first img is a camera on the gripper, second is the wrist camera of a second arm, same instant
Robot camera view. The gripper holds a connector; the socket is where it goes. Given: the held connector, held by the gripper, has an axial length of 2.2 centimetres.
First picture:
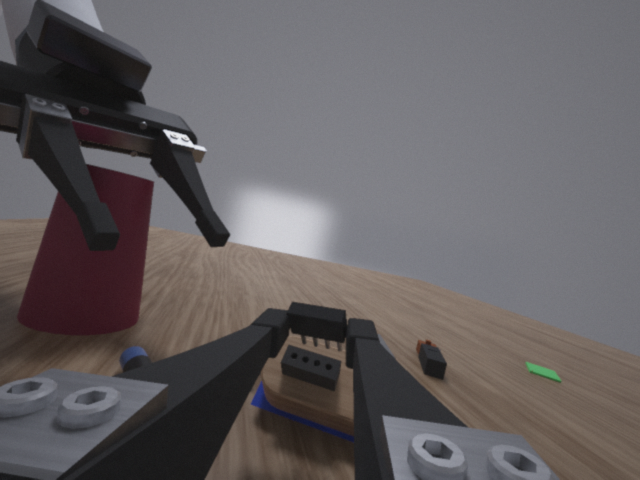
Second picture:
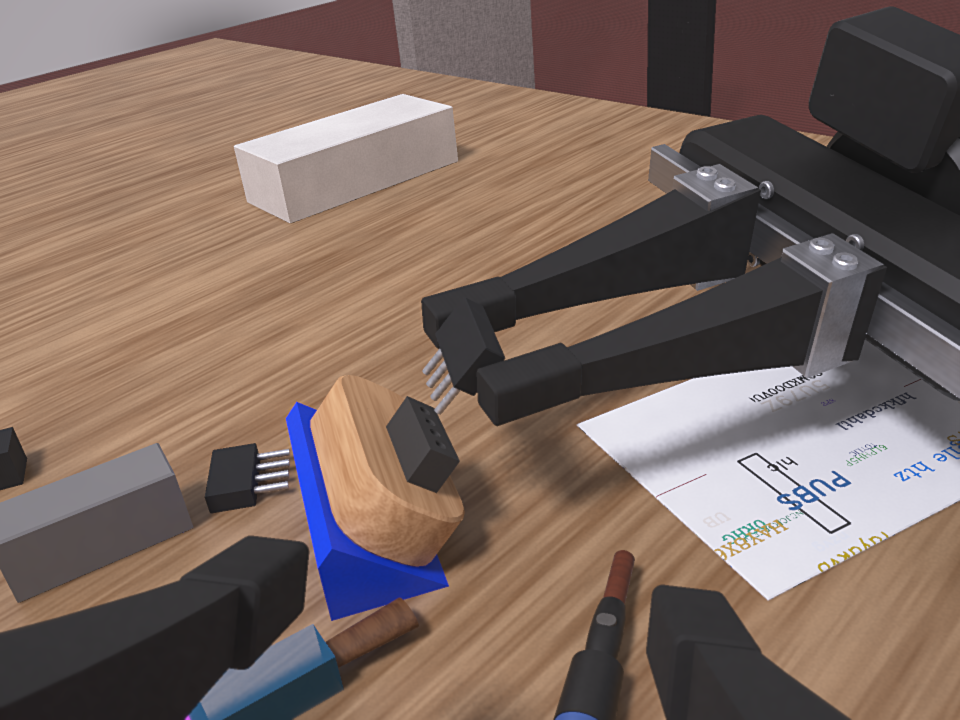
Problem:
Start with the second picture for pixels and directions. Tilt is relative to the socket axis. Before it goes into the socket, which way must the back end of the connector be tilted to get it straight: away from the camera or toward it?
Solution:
The back end must be tilted 7° away from the camera.
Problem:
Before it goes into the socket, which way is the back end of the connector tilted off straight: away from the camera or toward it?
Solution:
The back end is tilted 7° toward the camera.
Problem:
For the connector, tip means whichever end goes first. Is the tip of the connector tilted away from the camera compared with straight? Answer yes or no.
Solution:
yes
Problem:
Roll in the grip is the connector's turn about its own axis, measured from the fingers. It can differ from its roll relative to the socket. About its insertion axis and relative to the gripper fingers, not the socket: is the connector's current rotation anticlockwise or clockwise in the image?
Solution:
clockwise
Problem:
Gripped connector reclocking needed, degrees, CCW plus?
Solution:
+9°
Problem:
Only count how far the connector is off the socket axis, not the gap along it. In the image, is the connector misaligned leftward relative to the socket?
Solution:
Yes
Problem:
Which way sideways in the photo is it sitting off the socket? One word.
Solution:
left
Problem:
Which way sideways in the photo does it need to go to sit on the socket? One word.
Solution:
right
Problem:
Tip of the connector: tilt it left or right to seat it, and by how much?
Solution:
Right by 4°
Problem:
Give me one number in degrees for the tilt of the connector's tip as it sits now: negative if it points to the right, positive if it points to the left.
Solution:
+4°
